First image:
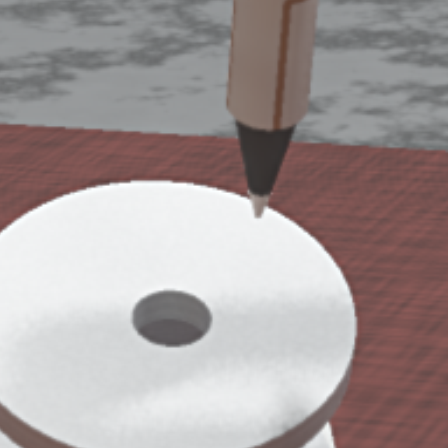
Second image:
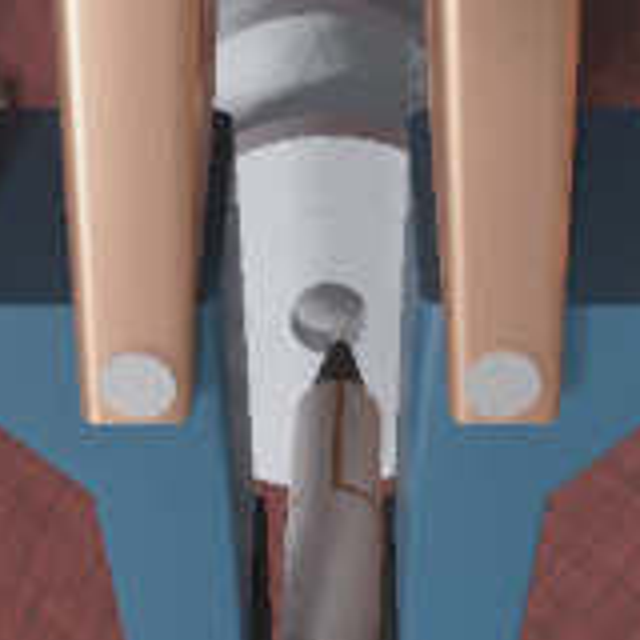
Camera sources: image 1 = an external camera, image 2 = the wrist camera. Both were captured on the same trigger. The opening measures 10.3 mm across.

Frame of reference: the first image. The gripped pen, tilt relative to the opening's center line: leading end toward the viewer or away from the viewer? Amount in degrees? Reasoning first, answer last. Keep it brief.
Leading end at (258, 216)
30 mm back along its center line: (274, 16)
If it were straight, that would be at (272, 25)
The difference has a component of 10.3 px away from the viewer
At about 5.46 px/mm, that's 10.3 / 5.46 = 1.9 mm
Its rear end leans asin(1.9 / 30) = 4° that way, so its leading end points toward the viewer
Final answer: 4 degrees toward
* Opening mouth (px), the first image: (171, 318)
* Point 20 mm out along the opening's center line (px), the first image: (177, 202)
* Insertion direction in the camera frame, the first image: [-0.03, 0.70, 0.71]
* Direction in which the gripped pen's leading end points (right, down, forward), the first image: [-0.04, 0.75, 0.66]
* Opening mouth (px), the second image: (329, 319)
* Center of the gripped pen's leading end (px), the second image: (340, 330)
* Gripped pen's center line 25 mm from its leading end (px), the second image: (336, 462)
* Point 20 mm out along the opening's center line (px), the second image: (335, 413)
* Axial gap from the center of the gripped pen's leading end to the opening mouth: 18.0 mm
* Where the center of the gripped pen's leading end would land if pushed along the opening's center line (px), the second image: (335, 246)
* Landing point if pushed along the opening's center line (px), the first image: (249, 320)
